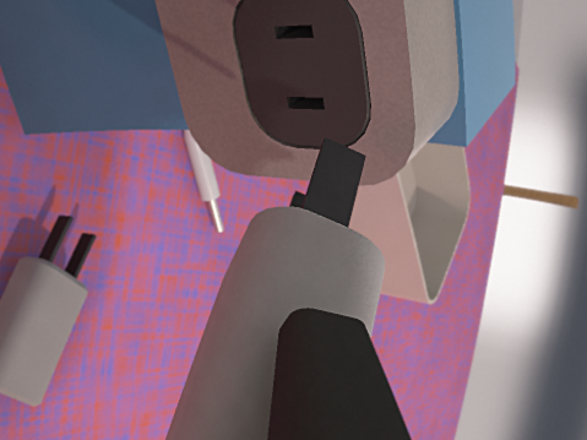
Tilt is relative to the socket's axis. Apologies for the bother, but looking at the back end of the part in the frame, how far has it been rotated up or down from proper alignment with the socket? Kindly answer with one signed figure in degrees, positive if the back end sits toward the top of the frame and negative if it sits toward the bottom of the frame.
-22°
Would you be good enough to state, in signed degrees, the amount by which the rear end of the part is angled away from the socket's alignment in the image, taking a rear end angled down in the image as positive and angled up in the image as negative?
+22°
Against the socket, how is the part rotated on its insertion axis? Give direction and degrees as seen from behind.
Clockwise 35°
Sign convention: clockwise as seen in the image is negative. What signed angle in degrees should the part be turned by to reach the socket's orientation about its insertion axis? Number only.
35
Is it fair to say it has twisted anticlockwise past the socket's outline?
No
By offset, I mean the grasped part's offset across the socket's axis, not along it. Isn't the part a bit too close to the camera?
Yes
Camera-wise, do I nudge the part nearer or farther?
farther
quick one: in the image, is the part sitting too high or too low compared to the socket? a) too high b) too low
b
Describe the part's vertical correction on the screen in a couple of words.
Move it up
